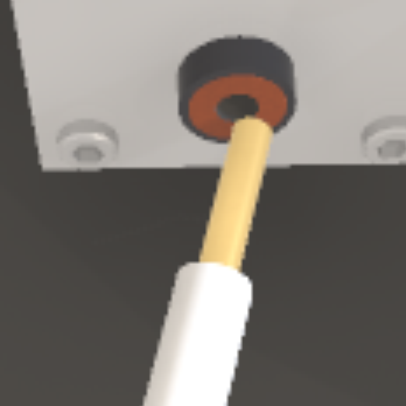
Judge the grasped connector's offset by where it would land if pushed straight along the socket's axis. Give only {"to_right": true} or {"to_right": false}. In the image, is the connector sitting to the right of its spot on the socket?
{"to_right": true}

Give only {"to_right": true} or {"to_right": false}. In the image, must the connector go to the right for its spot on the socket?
{"to_right": false}

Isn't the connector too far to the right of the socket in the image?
Yes

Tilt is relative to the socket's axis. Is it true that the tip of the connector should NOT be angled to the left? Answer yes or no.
no

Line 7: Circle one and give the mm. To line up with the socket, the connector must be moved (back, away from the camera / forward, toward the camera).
Forward, toward the camera, 1.2 mm

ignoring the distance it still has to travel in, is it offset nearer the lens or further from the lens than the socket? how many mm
further from the lens, 1.2 mm
